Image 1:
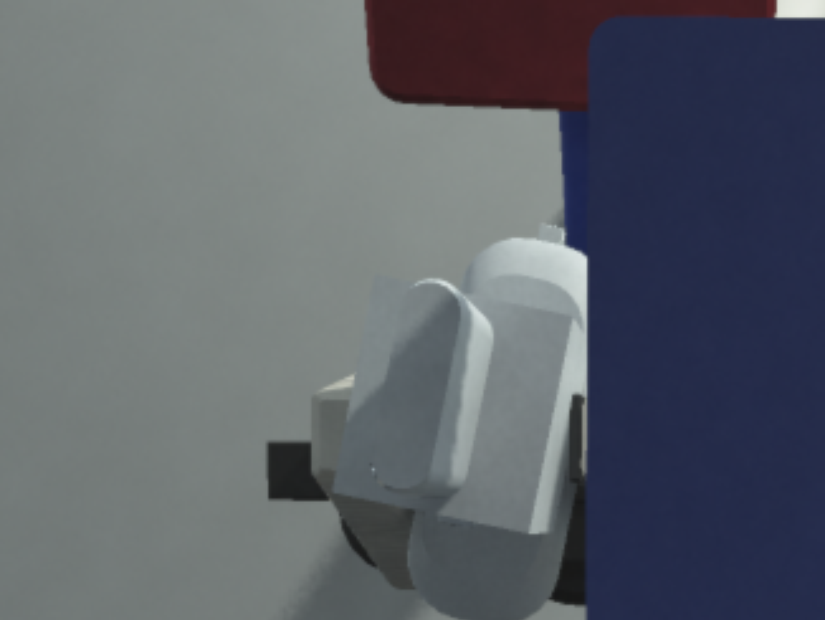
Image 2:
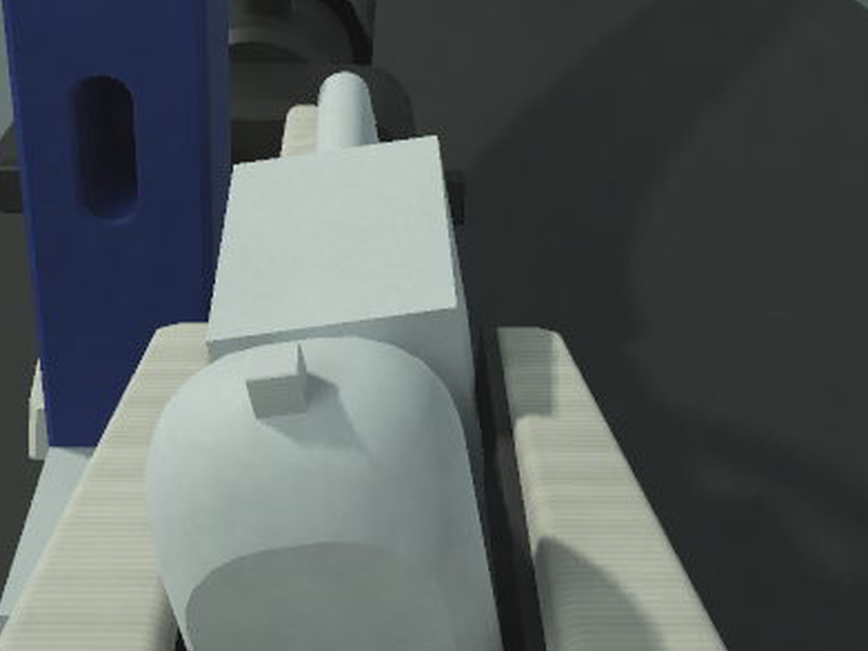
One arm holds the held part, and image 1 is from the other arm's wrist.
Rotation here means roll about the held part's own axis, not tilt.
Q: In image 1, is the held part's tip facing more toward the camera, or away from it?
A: toward

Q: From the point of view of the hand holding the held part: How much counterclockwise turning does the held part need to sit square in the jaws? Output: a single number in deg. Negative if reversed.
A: -11

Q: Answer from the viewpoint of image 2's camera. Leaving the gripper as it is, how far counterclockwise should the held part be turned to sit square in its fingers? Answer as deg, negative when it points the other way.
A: -11

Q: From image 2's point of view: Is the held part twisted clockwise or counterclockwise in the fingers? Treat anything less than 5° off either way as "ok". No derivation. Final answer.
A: counterclockwise

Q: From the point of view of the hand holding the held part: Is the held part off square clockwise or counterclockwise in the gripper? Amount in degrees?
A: counterclockwise, 11°
